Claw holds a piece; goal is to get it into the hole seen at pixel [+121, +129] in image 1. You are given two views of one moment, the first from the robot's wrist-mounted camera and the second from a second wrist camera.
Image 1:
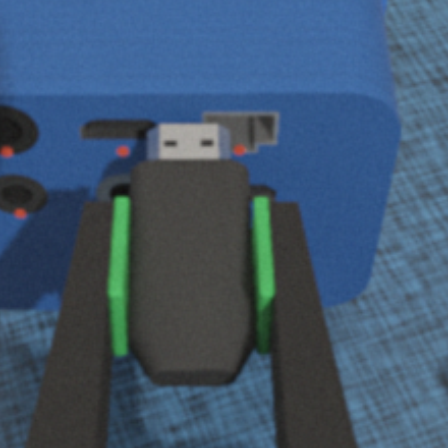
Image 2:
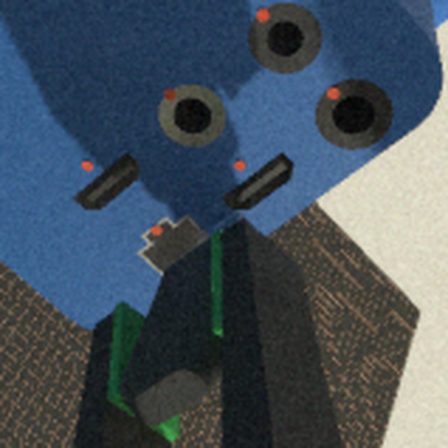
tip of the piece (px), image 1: [188, 131]
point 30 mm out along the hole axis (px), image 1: [113, 267]
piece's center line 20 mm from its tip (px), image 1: [190, 228]
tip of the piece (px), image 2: [219, 239]
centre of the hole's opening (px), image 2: [260, 185]
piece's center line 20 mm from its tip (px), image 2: [200, 299]
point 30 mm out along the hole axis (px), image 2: [248, 283]
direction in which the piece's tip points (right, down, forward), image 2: [0.18, -0.56, 0.81]
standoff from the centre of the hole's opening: 2.9 mm
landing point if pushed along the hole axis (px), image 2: [221, 231]
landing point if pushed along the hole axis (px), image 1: [188, 119]
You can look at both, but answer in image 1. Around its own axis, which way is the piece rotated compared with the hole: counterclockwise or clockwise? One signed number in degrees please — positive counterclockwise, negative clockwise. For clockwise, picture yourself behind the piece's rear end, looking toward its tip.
-1
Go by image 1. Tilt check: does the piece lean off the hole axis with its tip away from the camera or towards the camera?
towards
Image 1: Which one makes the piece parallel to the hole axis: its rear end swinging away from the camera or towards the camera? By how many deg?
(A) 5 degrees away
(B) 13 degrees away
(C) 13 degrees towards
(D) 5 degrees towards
D
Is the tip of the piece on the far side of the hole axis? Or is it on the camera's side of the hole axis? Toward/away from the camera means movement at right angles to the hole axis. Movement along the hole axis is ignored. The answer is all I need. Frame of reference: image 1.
camera's side
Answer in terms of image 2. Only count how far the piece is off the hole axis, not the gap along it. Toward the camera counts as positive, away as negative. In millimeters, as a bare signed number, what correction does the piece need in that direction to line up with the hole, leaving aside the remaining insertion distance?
10.7
